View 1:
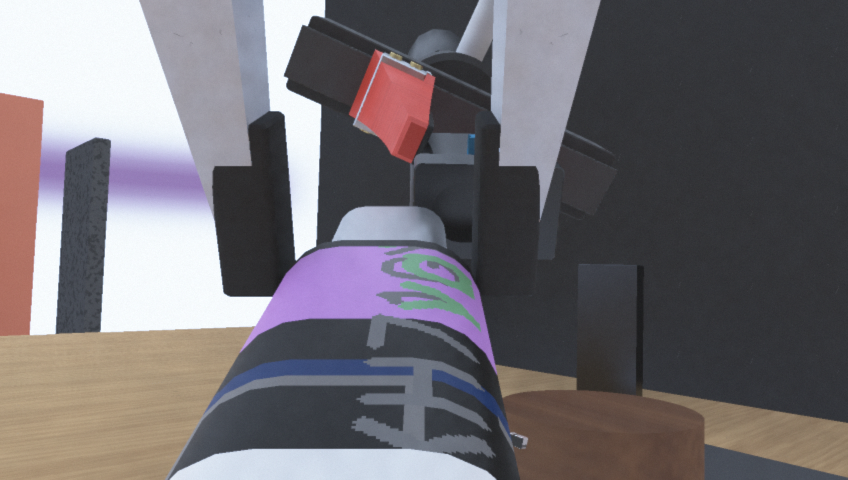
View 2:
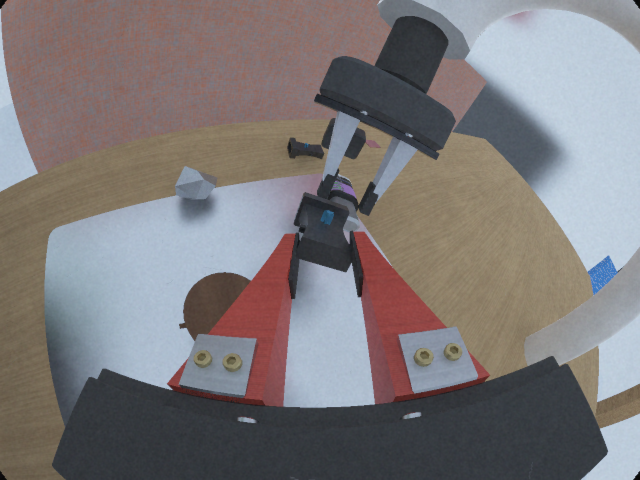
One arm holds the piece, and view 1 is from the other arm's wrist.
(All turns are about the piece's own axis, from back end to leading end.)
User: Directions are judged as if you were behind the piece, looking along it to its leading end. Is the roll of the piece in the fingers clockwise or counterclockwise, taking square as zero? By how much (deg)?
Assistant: 23° clockwise
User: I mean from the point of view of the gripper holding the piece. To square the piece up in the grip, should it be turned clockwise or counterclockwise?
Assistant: Counterclockwise
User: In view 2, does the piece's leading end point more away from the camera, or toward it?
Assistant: Away
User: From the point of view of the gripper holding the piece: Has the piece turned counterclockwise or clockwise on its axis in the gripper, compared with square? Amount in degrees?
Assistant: 23° clockwise
